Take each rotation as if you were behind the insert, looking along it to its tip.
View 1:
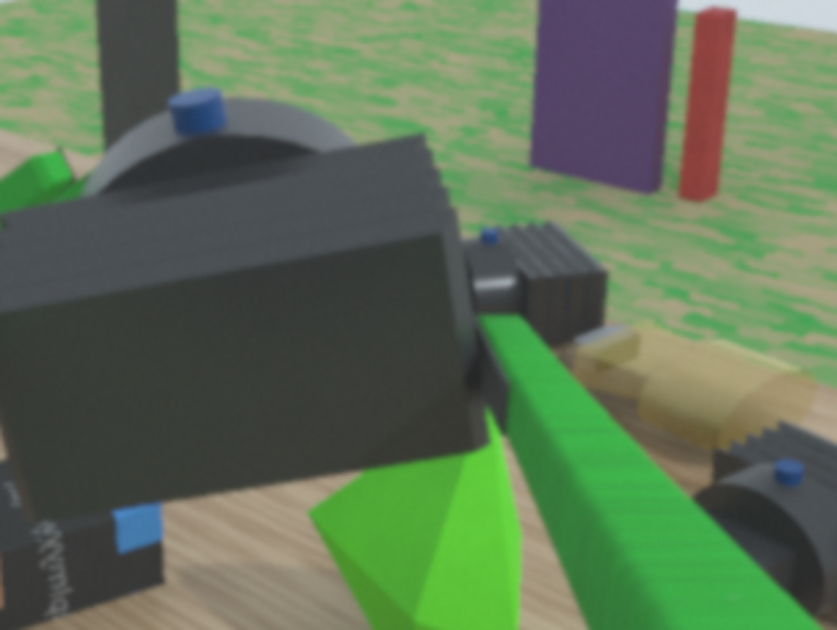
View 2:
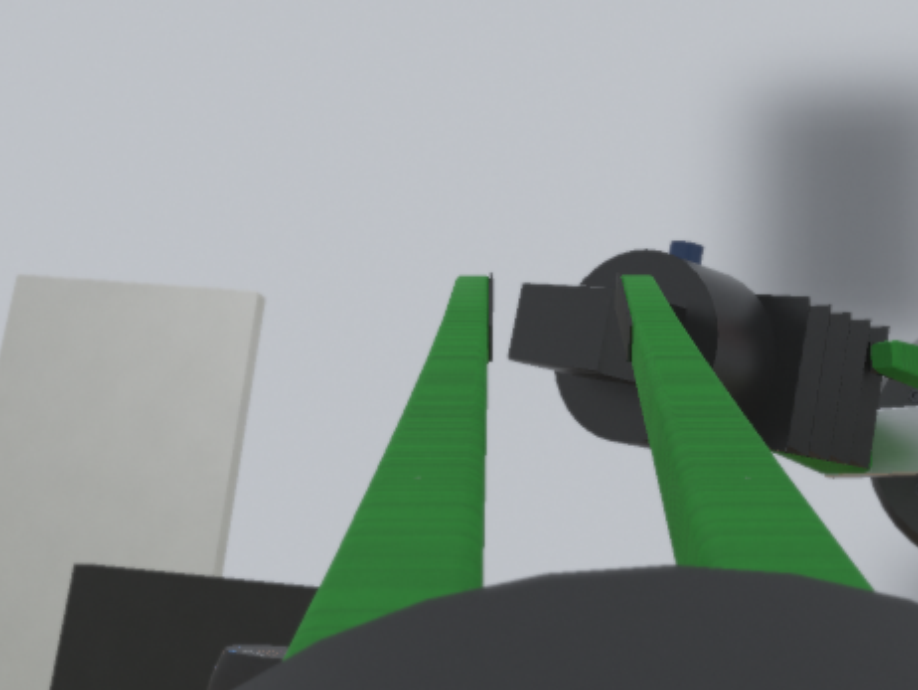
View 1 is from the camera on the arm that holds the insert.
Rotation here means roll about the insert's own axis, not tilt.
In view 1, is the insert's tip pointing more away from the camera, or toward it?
away

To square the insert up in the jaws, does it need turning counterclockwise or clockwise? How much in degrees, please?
clockwise, 12 degrees
